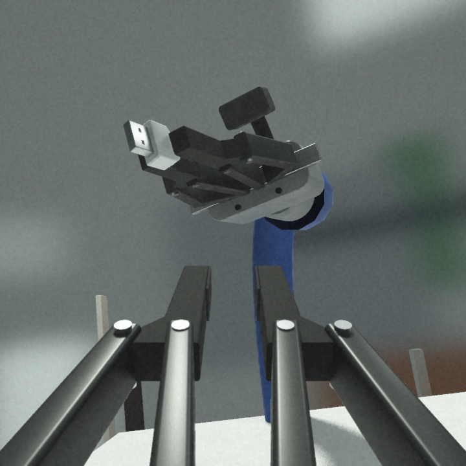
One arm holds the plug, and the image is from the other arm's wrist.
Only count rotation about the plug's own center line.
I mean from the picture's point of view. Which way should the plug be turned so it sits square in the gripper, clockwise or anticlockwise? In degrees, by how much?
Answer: 5° clockwise
